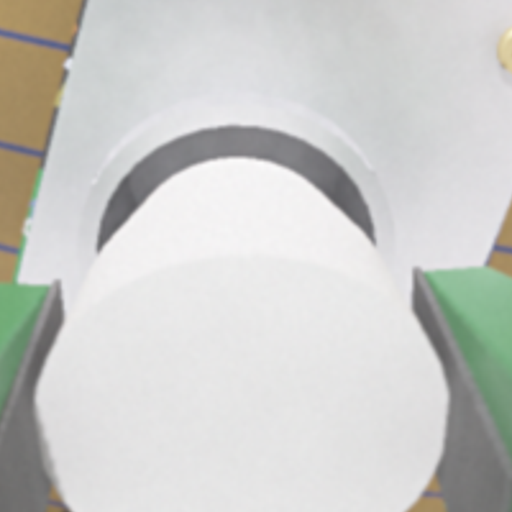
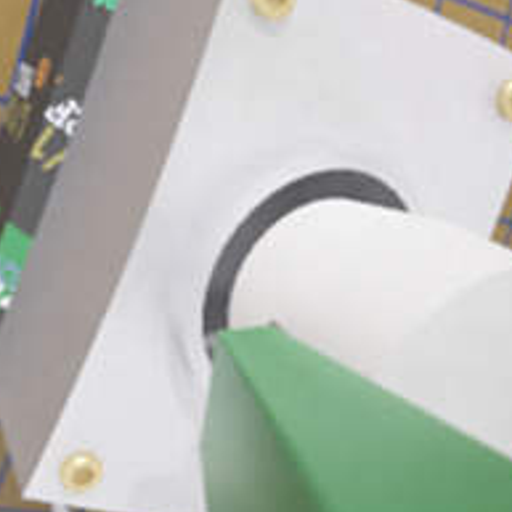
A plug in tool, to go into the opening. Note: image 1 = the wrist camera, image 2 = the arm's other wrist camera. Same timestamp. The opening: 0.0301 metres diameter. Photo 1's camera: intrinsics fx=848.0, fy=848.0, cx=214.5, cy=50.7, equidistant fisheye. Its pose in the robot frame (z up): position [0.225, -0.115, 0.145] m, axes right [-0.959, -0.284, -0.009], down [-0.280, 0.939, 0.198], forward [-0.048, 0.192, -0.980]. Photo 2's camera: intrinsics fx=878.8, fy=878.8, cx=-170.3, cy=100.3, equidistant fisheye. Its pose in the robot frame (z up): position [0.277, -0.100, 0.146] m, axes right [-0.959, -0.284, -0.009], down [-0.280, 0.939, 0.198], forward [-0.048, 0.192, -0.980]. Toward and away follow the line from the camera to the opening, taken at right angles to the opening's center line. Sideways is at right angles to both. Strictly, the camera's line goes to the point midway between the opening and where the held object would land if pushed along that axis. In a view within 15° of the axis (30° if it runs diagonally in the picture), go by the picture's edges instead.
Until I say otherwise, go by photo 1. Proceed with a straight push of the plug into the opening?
Yes. It's lined up and straight, so push it straight in.

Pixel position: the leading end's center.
x=236, y=261

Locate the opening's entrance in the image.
x=236, y=259

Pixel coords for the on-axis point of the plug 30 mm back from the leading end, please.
x=241, y=430

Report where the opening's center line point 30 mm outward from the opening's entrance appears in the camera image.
x=242, y=427

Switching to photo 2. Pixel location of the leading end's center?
x=317, y=295

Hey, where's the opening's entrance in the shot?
x=317, y=294

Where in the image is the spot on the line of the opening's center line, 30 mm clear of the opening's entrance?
x=466, y=422

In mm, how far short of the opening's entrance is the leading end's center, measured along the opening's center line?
0 mm

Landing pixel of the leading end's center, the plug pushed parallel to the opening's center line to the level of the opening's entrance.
x=316, y=295

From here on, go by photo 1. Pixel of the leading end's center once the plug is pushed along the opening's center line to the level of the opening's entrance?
x=236, y=260
